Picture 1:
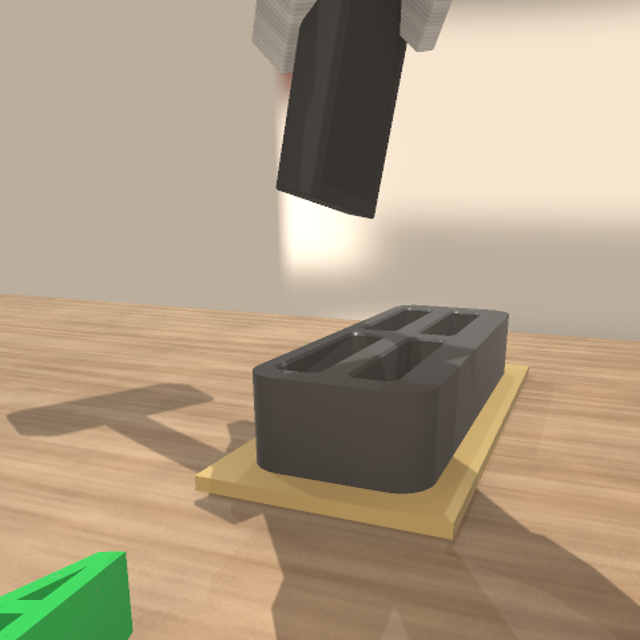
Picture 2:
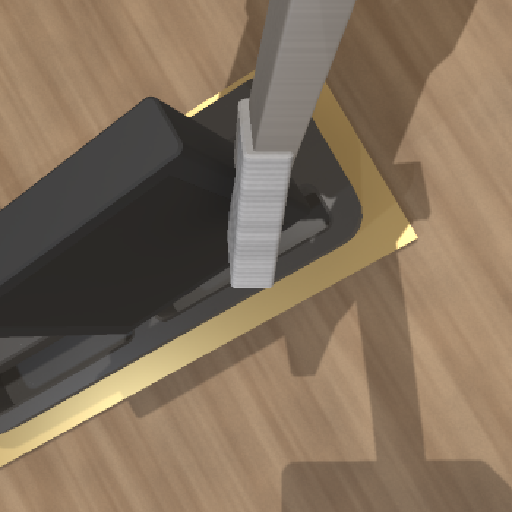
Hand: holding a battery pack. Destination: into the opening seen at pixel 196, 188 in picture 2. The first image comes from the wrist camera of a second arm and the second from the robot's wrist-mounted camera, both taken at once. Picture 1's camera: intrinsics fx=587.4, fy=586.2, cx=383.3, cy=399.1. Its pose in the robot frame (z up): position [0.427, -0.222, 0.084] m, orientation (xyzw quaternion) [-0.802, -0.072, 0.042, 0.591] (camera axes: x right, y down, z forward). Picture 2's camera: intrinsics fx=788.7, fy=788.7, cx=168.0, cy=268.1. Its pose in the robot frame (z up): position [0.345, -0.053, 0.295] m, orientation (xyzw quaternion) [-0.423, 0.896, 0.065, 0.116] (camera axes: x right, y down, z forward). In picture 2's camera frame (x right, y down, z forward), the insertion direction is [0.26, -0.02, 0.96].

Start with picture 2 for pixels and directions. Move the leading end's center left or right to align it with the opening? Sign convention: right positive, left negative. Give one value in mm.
-13.8
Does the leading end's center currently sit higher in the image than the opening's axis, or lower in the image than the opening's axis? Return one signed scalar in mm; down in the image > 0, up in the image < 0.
23.2
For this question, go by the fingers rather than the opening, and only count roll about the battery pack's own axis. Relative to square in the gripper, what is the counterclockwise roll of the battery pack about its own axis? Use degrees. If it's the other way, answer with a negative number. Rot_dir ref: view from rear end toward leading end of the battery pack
30
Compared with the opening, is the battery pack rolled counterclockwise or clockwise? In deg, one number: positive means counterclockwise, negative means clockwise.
2
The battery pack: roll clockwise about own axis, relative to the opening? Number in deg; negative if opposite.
-2
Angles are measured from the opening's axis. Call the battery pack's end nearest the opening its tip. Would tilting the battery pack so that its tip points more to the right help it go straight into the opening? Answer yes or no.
no
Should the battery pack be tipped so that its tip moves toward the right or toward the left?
Its tip should move toward the left.
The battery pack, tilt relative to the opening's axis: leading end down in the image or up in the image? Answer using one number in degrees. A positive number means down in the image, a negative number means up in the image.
4
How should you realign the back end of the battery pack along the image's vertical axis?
Tilt it down
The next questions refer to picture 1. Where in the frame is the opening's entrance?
(402, 355)
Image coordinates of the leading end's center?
(331, 206)
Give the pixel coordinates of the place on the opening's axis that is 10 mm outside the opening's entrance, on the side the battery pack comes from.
(403, 327)
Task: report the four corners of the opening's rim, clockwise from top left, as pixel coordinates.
(347, 376), (409, 337), (445, 340), (393, 381)
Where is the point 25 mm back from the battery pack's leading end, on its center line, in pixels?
(344, 129)
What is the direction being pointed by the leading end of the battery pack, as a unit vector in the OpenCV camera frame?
[-0.20, 0.95, 0.24]
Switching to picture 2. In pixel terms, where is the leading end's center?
(203, 258)
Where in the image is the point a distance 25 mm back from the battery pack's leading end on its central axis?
(164, 251)
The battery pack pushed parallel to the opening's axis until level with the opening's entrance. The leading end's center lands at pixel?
(236, 257)
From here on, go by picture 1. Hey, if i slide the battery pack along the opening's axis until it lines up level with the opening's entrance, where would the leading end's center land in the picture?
(332, 349)
